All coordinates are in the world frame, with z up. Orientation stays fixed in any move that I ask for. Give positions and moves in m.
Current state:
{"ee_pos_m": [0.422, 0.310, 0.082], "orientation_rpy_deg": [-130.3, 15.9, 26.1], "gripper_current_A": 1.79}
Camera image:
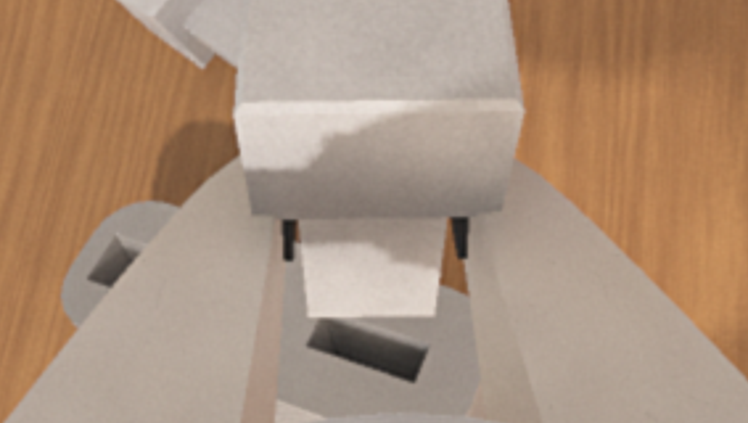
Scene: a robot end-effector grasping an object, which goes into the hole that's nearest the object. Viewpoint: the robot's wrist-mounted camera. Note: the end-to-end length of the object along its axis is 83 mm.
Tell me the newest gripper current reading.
1.79 A
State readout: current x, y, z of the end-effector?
[0.422, 0.310, 0.082]
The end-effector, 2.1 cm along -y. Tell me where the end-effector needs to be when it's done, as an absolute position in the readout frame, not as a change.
[0.422, 0.289, 0.082]
